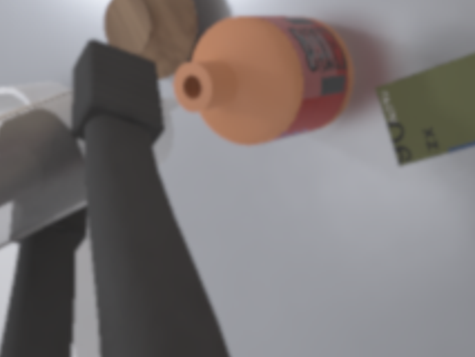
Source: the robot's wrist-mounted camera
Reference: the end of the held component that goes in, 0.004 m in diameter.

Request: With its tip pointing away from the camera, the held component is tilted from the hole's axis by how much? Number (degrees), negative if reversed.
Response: -1

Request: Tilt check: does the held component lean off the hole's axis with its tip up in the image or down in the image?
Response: up

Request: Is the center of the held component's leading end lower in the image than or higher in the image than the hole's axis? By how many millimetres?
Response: lower, 3.5 mm

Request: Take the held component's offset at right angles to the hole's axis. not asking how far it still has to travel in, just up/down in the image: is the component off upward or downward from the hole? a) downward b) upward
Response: a

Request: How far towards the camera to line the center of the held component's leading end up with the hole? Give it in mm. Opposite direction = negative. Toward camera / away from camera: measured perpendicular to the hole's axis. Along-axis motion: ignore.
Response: -11.4

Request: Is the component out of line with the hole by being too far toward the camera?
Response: Yes
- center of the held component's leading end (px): (172, 104)
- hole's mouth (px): (192, 87)
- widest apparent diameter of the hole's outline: 25 px
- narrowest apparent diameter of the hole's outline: 19 px
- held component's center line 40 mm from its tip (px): (40, 162)
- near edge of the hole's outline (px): (201, 85)
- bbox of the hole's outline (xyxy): [182, 75, 201, 99]
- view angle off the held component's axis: 44°
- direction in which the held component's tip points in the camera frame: [0.73, -0.38, 0.57]
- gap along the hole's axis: 21.3 mm
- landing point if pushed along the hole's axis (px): (227, 95)
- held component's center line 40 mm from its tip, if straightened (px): (34, 126)
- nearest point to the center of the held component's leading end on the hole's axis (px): (136, 94)
